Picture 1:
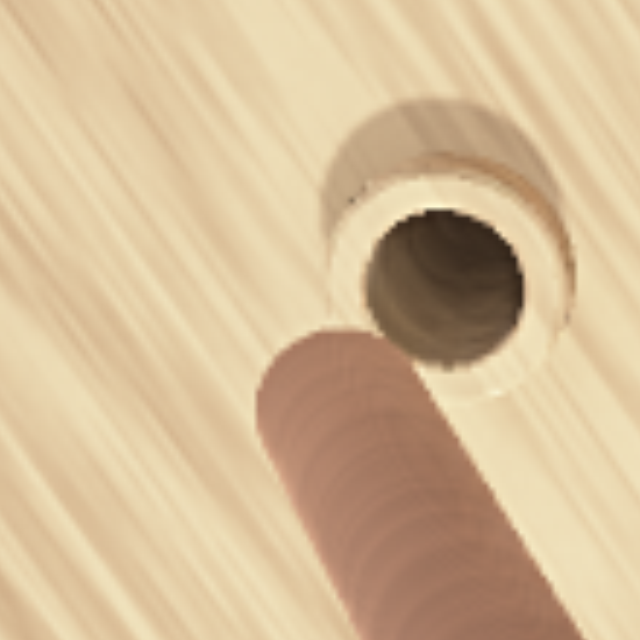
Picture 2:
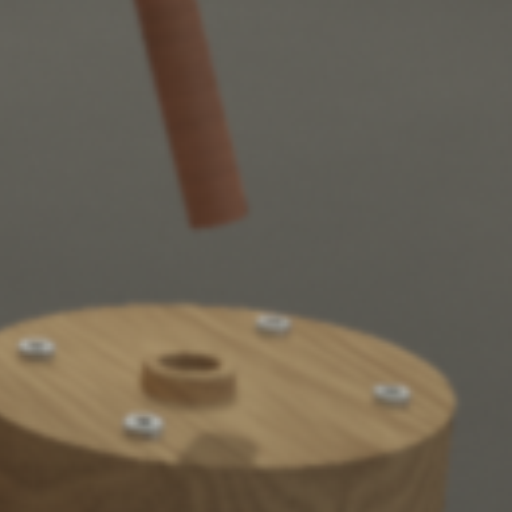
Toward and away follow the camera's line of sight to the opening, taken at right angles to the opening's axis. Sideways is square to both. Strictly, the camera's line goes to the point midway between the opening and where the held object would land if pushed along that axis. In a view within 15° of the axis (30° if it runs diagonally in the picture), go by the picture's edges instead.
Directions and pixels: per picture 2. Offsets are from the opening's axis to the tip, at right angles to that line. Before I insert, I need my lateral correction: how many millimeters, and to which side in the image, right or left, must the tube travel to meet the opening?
2.1 mm, left
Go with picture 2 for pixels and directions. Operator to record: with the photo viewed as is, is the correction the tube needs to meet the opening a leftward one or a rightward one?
Leftward
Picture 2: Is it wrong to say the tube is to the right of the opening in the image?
No
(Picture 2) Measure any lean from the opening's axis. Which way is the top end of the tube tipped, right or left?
It's tipped left.
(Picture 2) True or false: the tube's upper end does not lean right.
true
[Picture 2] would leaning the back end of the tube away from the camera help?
no
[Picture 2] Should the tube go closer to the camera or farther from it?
Closer
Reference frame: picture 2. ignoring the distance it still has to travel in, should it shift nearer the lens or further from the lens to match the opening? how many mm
nearer the lens, 0.9 mm
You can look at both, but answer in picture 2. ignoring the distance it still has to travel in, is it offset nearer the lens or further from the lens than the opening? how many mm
further from the lens, 0.9 mm
